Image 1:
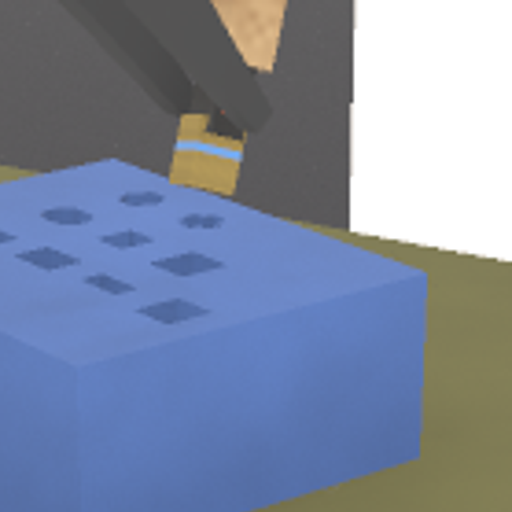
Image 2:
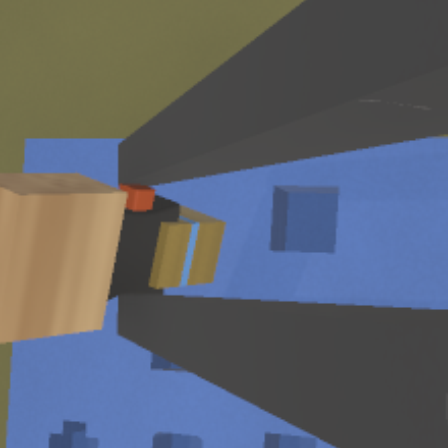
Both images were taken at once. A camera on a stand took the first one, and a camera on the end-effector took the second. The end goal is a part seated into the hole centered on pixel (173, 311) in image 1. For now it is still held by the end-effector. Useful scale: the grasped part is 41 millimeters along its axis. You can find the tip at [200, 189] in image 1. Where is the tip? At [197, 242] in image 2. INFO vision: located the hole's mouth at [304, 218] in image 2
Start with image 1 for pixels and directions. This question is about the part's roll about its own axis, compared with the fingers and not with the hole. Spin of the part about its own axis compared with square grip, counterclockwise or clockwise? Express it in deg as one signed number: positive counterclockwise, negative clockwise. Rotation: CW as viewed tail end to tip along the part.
-18.2

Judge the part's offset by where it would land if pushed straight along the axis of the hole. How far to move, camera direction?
11 mm toward the camera.

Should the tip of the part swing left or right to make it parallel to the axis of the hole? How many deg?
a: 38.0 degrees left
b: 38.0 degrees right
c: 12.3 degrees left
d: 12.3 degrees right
d

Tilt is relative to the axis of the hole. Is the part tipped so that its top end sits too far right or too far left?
right

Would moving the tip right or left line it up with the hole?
left

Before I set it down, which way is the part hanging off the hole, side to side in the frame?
Right

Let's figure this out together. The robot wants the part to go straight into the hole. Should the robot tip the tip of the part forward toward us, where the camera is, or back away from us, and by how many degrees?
Back away from us, 19.6 degrees.

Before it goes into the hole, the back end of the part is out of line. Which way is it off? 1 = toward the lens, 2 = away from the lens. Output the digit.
2

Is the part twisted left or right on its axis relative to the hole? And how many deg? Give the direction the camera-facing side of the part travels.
15.8 degrees left
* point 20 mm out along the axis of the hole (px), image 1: [172, 205]
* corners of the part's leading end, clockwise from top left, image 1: [170, 183], [188, 184], [231, 194], [212, 193]
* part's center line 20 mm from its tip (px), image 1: [222, 80]
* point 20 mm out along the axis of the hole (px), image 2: [271, 205]
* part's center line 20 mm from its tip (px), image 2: [102, 249]
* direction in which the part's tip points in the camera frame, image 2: [0.71, -0.08, 0.70]
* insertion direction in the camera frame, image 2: [0.40, 0.03, 0.92]
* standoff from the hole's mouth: 20 mm
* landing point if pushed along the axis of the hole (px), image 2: [235, 252]
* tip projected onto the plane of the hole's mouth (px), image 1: [201, 291]

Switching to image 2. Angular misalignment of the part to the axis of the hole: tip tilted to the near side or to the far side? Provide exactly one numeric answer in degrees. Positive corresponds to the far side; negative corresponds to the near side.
-19.2

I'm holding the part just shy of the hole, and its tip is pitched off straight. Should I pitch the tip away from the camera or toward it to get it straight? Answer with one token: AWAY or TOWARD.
AWAY
